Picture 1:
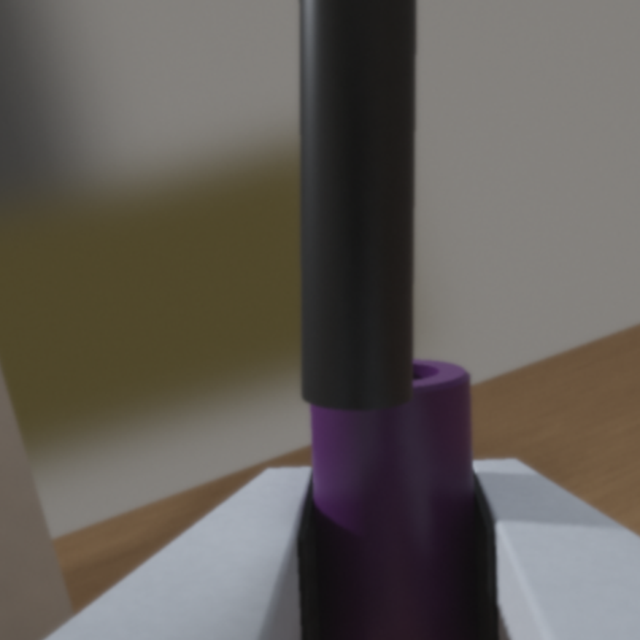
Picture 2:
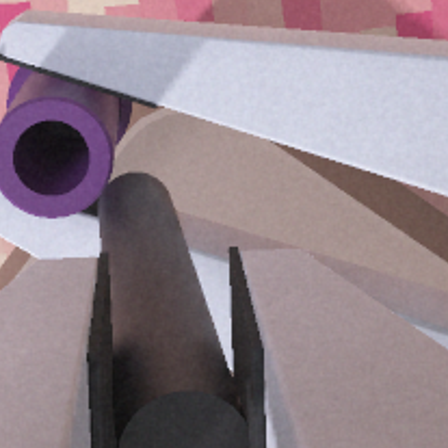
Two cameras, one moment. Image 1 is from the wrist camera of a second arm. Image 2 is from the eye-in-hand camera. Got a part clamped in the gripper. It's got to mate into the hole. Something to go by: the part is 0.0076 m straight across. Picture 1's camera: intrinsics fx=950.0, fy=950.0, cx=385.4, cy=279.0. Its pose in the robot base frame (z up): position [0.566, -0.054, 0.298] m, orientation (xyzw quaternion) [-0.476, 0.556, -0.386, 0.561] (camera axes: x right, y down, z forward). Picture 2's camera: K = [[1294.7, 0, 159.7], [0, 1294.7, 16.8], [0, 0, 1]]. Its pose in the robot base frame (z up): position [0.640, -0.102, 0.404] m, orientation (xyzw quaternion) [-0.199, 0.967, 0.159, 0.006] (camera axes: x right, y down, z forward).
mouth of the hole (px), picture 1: [389, 372]
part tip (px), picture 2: [135, 208]

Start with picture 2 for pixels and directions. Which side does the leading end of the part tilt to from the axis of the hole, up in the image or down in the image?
down

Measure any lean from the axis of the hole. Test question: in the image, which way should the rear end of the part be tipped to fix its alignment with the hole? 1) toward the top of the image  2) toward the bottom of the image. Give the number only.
2
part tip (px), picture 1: [357, 395]
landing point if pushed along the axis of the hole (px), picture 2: [135, 207]
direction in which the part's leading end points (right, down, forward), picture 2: [-0.06, -0.08, 0.99]
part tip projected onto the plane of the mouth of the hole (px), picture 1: [357, 400]
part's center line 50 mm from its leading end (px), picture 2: [172, 387]

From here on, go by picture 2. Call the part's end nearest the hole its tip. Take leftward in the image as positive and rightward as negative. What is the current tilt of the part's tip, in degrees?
3°

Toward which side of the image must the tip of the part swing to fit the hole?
Right

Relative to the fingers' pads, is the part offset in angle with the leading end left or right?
left
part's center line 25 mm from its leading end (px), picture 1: [358, 15]
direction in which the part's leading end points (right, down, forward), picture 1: [-0.01, 0.99, 0.14]
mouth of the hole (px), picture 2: [51, 158]

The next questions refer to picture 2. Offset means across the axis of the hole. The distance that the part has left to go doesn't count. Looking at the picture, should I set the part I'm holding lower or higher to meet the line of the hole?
higher

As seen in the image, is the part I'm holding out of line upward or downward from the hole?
downward
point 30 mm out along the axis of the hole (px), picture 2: [23, 240]

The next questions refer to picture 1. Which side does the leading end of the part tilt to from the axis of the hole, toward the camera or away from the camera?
away

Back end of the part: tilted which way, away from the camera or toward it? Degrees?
Toward the camera, 2°
